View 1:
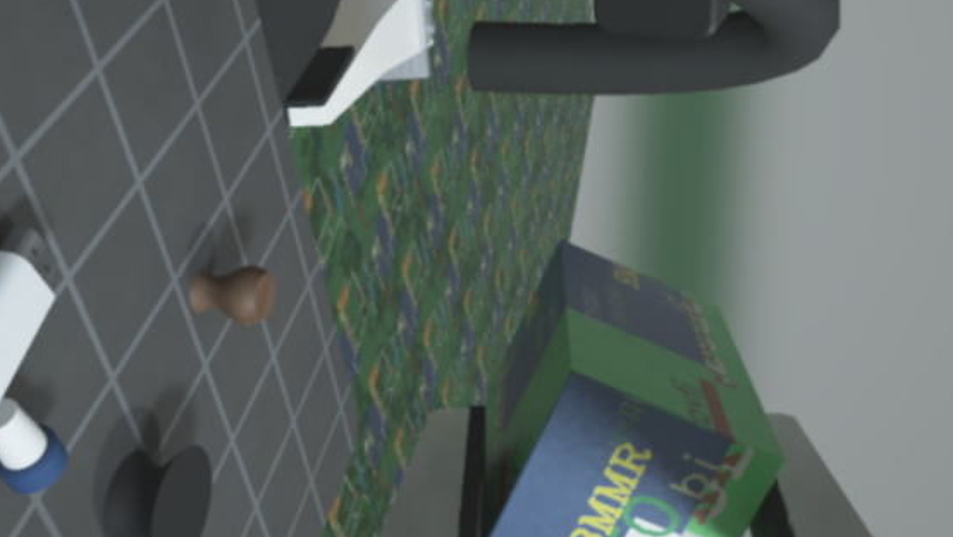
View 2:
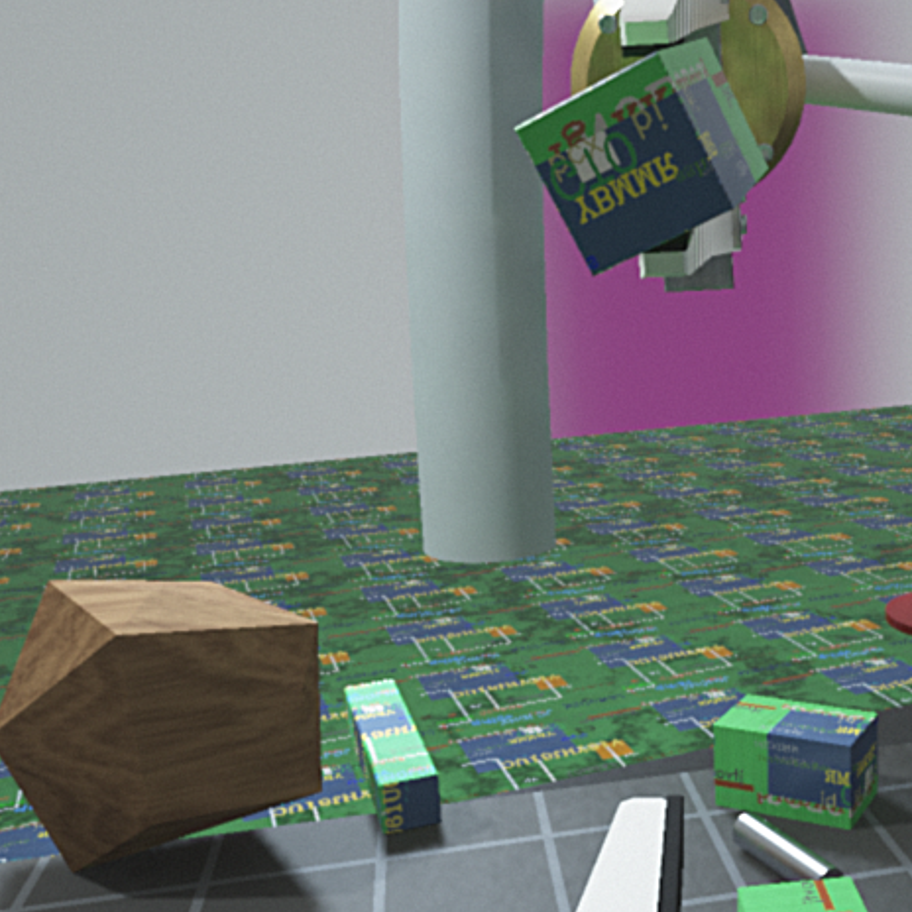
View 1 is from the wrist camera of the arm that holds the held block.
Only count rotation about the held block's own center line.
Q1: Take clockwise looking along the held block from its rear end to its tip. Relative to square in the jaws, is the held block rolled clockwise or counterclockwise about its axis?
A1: clockwise

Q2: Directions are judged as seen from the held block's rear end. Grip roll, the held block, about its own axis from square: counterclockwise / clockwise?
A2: clockwise

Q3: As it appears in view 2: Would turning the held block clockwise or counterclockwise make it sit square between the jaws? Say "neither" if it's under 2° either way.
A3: clockwise

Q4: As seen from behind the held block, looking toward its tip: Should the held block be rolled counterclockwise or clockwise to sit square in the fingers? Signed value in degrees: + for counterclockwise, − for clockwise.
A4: 24

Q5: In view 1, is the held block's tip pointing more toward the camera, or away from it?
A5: away

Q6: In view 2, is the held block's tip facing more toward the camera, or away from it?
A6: toward
